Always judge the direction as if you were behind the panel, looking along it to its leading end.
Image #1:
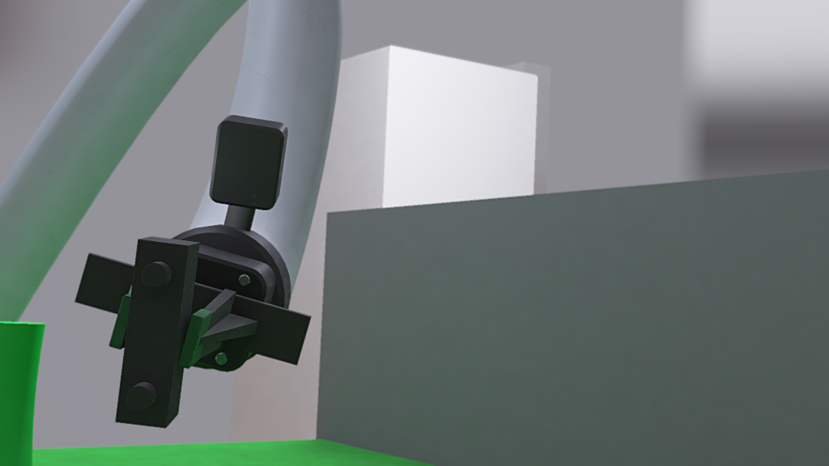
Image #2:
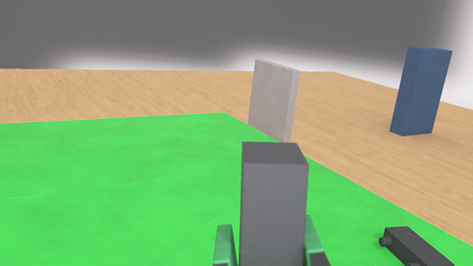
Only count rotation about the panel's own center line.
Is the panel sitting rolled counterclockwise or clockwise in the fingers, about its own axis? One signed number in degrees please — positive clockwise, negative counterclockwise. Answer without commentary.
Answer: 8.9
